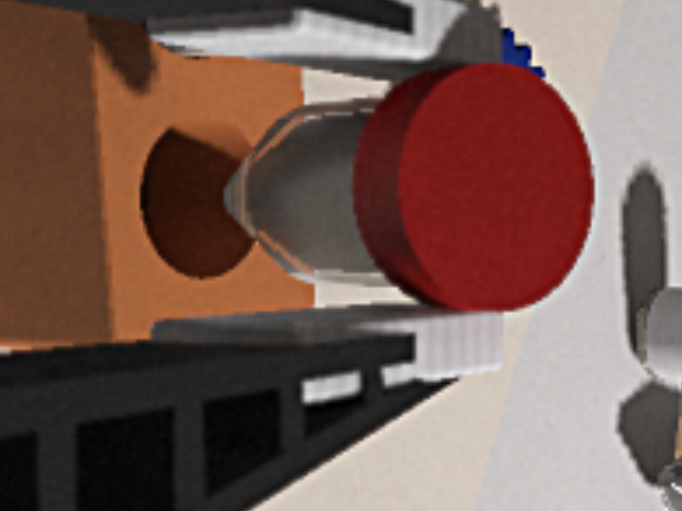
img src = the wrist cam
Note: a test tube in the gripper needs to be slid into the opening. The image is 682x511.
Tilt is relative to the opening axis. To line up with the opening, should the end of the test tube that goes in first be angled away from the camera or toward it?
toward

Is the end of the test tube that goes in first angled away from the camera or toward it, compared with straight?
away

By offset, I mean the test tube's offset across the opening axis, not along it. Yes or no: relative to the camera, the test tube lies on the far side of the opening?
No

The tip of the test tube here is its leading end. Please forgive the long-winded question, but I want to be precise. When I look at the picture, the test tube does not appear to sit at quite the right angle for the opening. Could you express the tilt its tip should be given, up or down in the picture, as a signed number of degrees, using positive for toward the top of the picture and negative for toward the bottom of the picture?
+2°

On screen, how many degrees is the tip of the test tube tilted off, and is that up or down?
2°, down
